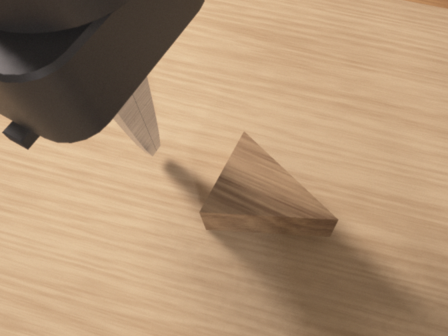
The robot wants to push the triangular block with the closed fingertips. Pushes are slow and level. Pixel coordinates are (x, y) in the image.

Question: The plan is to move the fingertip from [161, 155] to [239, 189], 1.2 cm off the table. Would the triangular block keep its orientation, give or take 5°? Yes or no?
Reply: Yes
